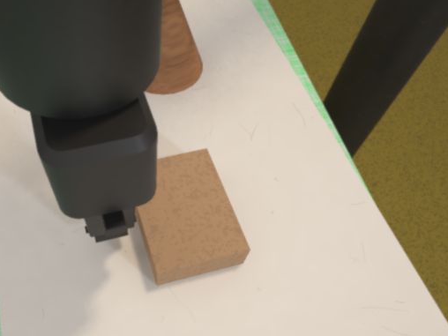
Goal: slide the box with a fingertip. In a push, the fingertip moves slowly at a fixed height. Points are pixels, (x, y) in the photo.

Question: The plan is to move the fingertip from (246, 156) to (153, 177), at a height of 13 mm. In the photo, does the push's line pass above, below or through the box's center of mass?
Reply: Above it

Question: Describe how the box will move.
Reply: It slides, and turns counterclockwise by about 45° (seen from above).
